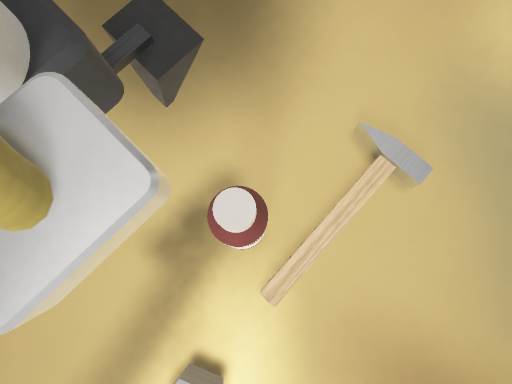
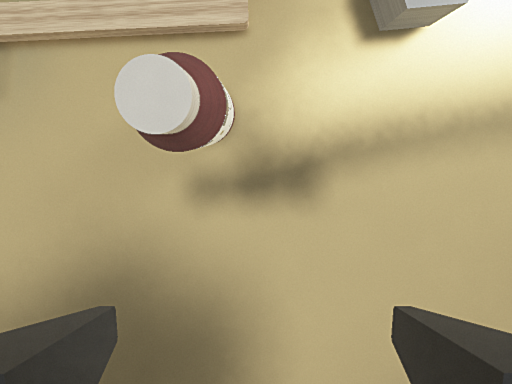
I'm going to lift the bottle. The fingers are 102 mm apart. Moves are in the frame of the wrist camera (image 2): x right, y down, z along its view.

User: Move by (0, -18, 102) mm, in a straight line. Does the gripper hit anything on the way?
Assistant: No.

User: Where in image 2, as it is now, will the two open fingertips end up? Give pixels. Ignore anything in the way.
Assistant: (178, 238) and (331, 238)

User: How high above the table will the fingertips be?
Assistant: 29 mm
